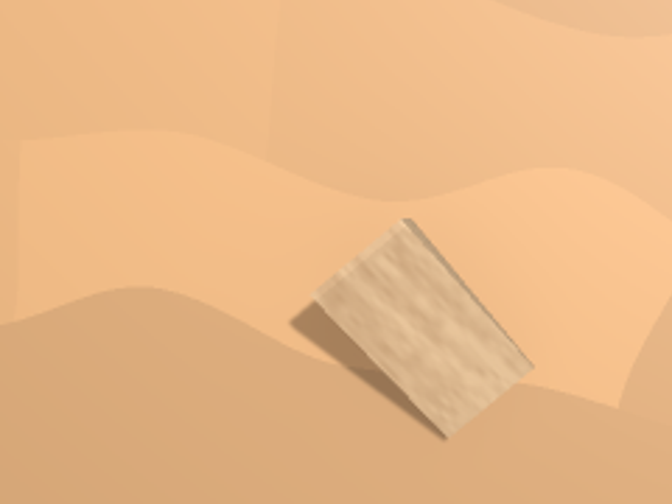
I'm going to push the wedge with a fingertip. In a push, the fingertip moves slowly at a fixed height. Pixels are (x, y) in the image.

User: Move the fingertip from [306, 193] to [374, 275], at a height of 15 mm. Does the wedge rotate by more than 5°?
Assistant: No
